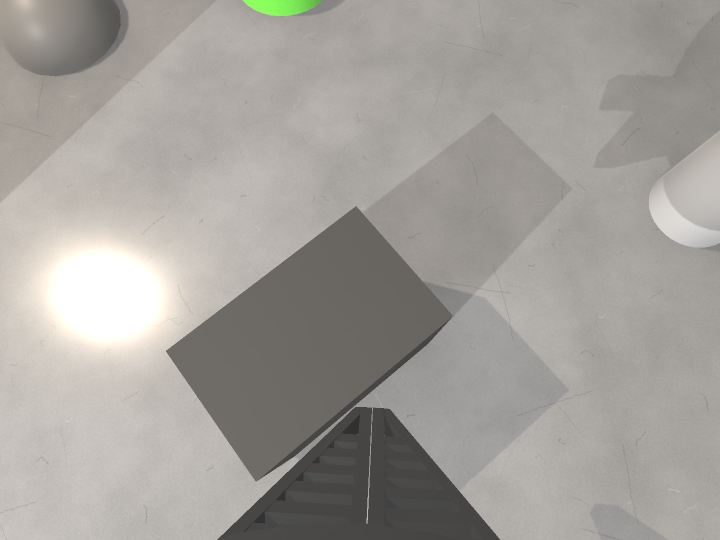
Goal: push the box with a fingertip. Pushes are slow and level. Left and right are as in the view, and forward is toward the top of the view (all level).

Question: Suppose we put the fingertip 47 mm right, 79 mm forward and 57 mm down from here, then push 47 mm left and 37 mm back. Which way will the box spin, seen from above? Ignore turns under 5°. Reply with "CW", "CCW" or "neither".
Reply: neither
